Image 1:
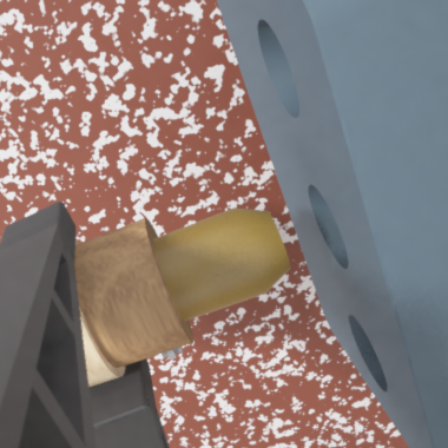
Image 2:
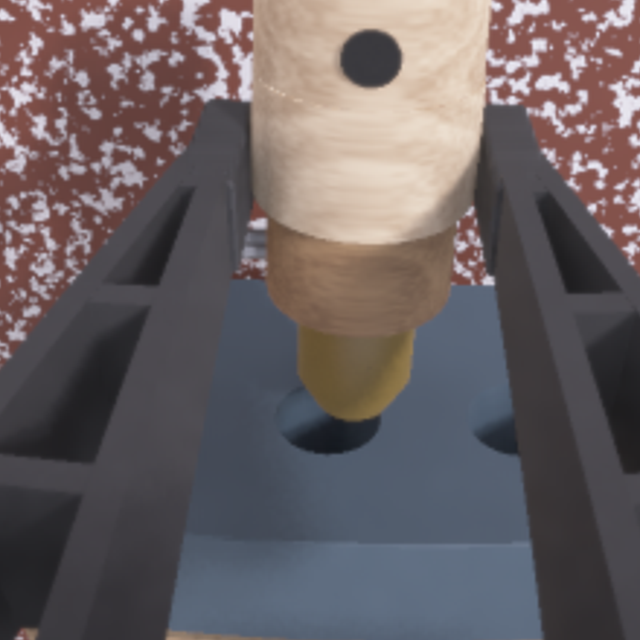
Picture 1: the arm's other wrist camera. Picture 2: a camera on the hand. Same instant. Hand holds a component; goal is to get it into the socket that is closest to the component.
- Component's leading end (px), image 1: (278, 239)
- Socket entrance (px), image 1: (327, 226)
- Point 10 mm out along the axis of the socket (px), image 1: (285, 243)
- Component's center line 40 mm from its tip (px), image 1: (114, 299)
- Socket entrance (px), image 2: (328, 416)
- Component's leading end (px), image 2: (352, 395)
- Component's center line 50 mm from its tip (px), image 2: (364, 155)
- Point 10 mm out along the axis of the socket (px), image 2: (328, 380)
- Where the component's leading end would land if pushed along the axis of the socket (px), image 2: (351, 438)
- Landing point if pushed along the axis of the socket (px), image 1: (331, 218)
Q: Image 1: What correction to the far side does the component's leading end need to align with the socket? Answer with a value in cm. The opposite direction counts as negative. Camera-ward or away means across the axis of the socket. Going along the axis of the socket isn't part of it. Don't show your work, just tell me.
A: 0.76
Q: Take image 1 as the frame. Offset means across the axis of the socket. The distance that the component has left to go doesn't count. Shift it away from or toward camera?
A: Away
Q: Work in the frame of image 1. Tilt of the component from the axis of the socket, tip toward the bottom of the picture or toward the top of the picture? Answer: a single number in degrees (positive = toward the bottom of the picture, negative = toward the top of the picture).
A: 2
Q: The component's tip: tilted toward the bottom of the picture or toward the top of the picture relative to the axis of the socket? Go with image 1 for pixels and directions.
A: Down
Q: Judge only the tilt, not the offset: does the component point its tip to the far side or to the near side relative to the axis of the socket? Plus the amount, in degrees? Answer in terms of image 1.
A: Near side, 1°
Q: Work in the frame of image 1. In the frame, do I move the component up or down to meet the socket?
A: down
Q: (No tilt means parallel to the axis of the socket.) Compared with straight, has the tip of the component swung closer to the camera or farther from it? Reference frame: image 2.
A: closer
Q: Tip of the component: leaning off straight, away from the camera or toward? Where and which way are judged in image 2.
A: Toward
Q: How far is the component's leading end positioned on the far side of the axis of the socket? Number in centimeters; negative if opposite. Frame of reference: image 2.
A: -0.62
